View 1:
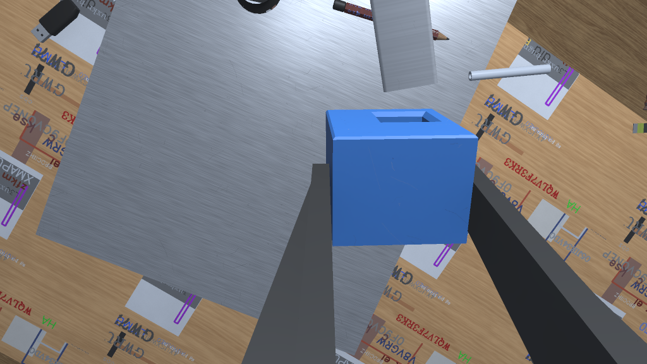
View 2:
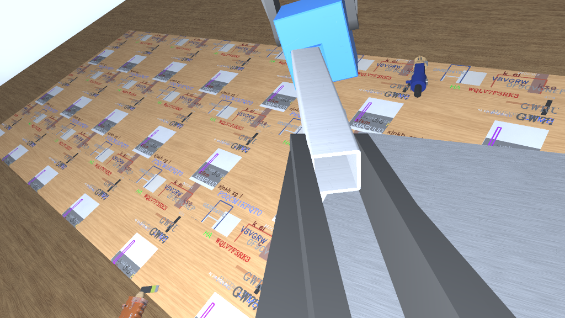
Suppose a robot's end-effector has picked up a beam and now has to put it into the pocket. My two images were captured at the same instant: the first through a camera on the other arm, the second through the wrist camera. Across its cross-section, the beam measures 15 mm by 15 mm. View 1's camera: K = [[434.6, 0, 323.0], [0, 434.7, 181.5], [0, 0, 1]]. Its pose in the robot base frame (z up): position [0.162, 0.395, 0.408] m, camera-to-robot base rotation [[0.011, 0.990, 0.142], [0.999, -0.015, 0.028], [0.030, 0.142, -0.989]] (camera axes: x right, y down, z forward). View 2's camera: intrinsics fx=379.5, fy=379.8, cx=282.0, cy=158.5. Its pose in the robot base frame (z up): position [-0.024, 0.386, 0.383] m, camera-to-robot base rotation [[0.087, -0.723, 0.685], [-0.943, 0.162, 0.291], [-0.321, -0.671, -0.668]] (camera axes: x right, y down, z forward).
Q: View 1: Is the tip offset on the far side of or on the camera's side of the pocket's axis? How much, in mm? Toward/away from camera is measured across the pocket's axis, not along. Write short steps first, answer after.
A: View 1: tip at [409, 83], pocket at [404, 116]
View 2: tip at [306, 62], pocket at [310, 63]
Let g be the gap along the axis, d the offset away from view 1's camera, and s the offset to the right in view 1
s ≈ 1.0 mm
In view 1 it looks 9.5 mm out along the axis: 0.98 g + 0.18 d = 9.5
In view 2 it looks 0.0 mm out along the axis: 0.38 g + 0.89 d + 0.23 s = 0.0
Solving: g = 10.6 mm, d = -4.8 mm
Answer: camera's side, 4.8 mm
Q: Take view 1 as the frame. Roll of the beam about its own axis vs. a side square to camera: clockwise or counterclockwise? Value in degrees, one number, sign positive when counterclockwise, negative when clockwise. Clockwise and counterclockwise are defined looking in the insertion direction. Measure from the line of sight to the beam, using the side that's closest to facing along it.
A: 1
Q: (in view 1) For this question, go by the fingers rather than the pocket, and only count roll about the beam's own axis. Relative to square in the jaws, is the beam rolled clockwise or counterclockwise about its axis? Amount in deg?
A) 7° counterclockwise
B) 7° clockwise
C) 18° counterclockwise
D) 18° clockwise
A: A
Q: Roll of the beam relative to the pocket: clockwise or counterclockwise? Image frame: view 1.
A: clockwise
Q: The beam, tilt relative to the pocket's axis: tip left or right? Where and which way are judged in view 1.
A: right
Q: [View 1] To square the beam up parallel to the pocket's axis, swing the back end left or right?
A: right
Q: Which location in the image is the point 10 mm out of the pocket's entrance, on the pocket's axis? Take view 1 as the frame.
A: [406, 83]
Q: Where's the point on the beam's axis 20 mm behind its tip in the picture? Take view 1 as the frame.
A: [400, 12]
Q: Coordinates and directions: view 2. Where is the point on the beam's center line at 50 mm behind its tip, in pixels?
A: [316, 101]
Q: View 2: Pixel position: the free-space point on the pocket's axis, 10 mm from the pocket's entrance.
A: [308, 70]
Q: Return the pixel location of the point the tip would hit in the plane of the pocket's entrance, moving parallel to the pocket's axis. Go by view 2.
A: [308, 55]
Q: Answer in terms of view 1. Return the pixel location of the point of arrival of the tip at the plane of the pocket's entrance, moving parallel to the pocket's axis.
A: [407, 119]
